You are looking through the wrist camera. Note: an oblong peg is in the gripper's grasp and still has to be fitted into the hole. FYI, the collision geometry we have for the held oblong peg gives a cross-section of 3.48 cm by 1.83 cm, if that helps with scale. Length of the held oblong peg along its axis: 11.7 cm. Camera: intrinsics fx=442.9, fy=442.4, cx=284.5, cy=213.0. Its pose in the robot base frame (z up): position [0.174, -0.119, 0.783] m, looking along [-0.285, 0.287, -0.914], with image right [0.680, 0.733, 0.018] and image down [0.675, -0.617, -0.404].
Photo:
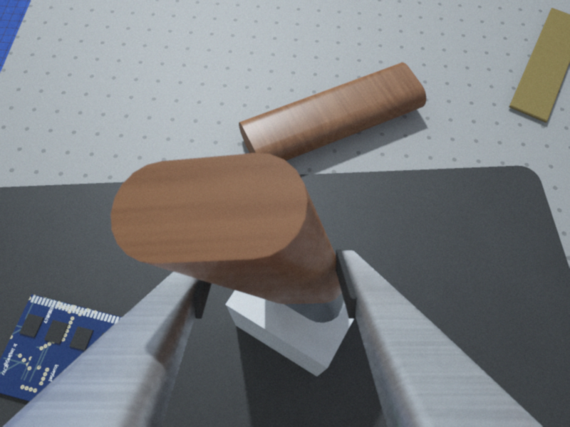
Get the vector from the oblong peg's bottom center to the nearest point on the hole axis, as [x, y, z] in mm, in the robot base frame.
[1.1, 0.3, 0.0]
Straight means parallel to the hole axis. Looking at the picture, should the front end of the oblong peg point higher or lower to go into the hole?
lower
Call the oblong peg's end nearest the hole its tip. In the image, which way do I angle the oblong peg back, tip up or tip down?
Tip down
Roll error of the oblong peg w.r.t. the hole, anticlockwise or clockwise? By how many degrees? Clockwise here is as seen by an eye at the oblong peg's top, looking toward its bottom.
Anticlockwise, 31°
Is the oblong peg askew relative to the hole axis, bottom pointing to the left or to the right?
Right
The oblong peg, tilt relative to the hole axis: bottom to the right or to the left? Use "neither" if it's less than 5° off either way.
Right
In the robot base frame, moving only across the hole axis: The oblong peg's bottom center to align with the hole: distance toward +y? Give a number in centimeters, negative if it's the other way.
0.0
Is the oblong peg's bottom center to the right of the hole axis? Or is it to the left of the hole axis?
Left
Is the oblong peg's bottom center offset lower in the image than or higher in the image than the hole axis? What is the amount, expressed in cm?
Higher, 0.1 cm
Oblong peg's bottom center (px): (303, 281)
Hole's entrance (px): (304, 288)
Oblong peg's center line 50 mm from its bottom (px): (280, 264)
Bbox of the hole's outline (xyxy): [263, 255, 345, 322]
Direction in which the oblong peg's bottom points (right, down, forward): [0.18, 0.25, 0.95]
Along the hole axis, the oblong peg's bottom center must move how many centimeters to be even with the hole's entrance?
Unclear when looking along the axis: roughly 0.2 to 2.3 cm. A look from the side would settle it.
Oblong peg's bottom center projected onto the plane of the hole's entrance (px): (301, 286)
